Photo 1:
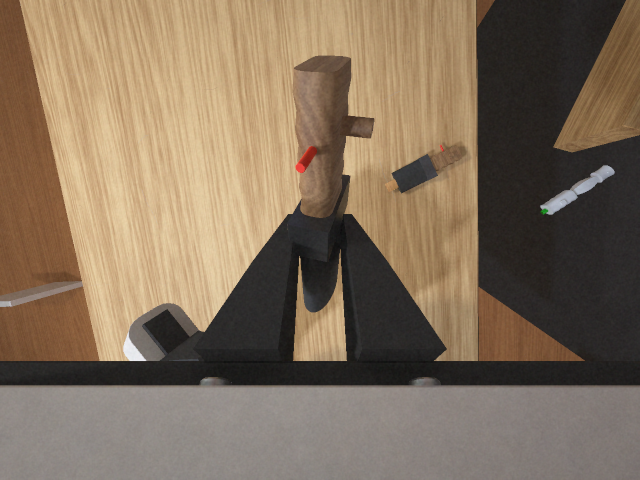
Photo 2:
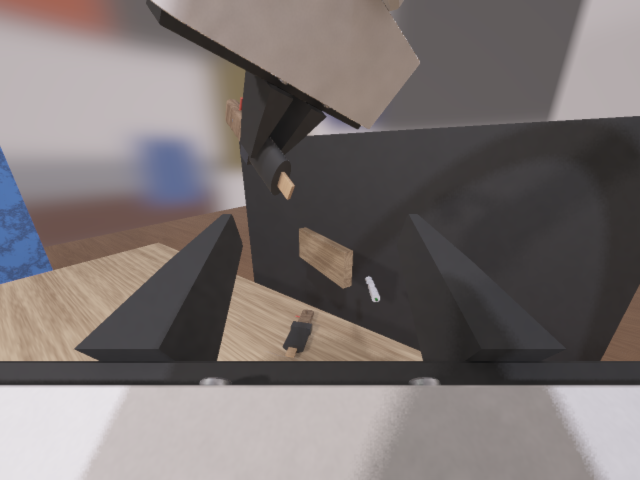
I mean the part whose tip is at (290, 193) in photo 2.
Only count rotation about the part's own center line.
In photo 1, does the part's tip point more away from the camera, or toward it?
away
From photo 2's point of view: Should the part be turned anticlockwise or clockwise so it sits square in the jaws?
clockwise
